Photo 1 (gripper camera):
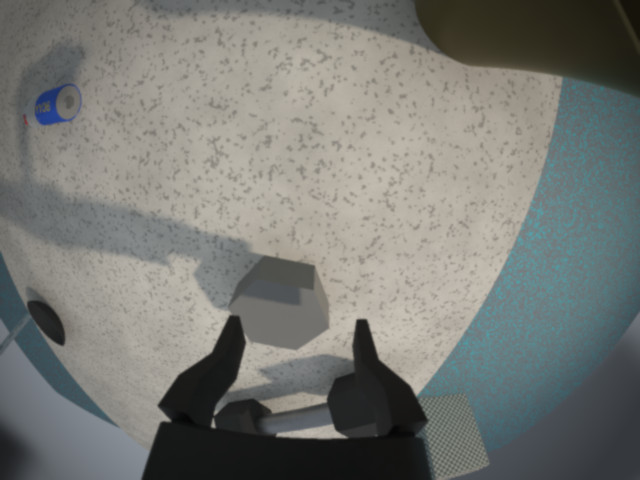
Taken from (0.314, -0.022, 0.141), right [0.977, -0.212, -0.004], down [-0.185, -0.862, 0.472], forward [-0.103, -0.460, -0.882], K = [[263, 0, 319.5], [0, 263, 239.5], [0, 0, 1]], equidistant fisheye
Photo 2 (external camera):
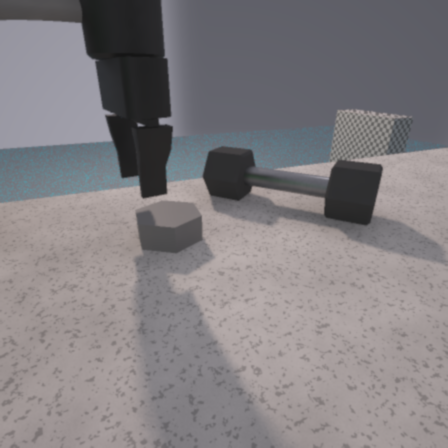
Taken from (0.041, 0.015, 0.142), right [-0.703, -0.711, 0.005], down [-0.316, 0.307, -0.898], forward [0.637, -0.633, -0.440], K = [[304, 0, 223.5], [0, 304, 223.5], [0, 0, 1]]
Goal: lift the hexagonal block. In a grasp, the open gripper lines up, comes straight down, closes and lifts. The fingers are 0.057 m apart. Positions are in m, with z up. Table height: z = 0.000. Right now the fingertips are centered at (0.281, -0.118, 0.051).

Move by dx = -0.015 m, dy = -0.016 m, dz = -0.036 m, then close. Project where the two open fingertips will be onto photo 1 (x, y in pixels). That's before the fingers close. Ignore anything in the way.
(243, 308) and (329, 311)

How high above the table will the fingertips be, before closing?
0.015 m

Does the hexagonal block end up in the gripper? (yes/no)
no

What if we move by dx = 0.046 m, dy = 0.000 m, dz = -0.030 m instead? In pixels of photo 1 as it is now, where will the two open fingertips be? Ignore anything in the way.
(328, 281) and (422, 280)

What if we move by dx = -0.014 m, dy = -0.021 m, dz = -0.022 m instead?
(244, 328) and (333, 332)
